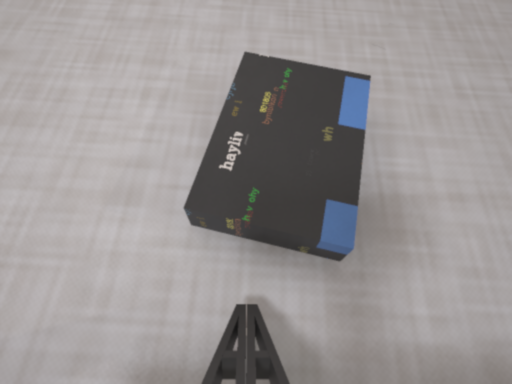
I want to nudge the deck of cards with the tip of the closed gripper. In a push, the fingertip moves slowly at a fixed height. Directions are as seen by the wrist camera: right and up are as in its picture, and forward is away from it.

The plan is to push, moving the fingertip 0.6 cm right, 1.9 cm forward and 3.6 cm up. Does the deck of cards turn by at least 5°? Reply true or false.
false

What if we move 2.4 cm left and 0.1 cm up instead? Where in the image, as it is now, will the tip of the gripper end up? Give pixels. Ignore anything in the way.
(176, 311)
